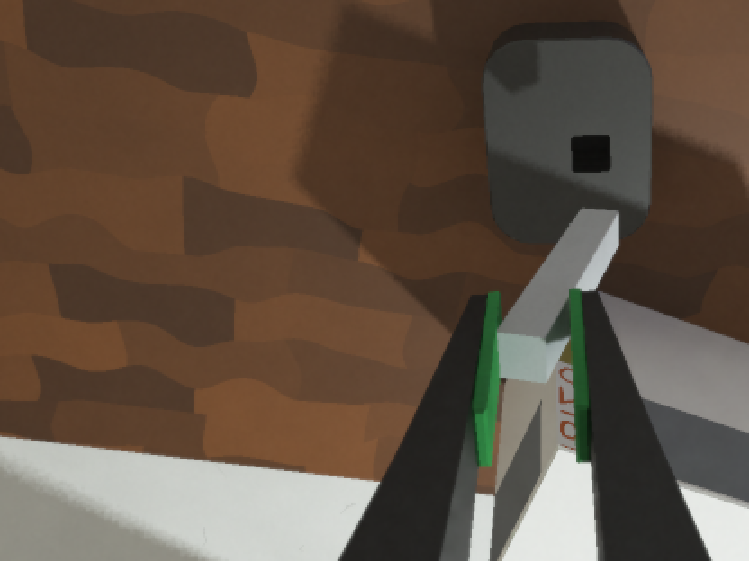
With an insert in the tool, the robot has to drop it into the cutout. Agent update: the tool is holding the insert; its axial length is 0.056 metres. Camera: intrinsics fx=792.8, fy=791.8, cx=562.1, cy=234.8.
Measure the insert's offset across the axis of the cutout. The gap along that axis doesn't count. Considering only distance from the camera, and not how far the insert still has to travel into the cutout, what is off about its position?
It is too far from the camera
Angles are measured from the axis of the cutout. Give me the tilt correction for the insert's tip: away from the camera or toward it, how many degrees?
Toward the camera, 3°
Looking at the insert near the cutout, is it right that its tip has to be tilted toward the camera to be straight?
Yes
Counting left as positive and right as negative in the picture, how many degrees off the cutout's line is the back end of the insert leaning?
17°
